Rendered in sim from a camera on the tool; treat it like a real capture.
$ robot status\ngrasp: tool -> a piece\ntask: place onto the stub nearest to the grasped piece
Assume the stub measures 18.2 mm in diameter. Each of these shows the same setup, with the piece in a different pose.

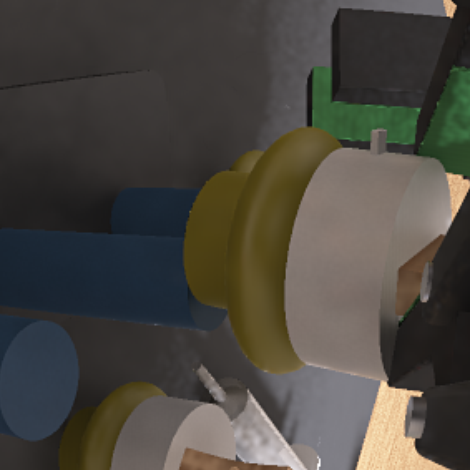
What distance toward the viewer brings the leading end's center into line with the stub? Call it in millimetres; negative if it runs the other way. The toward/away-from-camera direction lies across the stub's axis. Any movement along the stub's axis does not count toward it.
-2.1
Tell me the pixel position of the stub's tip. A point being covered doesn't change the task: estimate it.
[212, 285]
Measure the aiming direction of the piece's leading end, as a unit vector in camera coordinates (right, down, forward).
[-0.89, -0.15, 0.43]

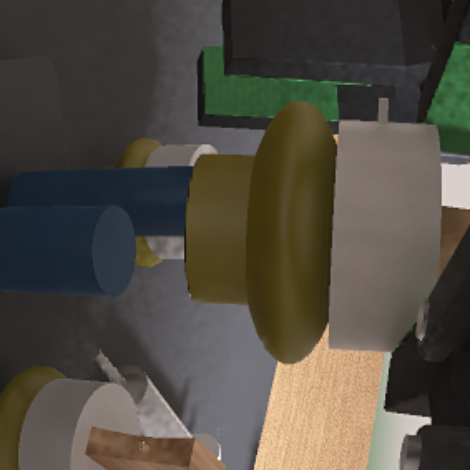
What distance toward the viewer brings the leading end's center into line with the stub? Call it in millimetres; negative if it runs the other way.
-11.0
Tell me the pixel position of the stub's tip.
[115, 250]
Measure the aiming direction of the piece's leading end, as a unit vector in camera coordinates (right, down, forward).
[-0.99, -0.05, 0.10]

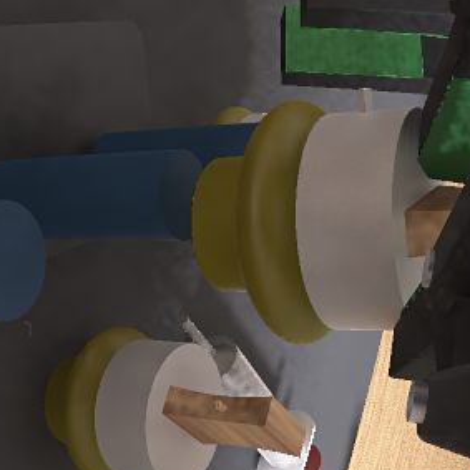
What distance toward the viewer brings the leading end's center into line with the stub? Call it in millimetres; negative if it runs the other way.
2.7
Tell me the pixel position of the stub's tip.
[184, 194]
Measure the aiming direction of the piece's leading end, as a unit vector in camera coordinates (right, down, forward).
[-0.90, 0.01, 0.43]
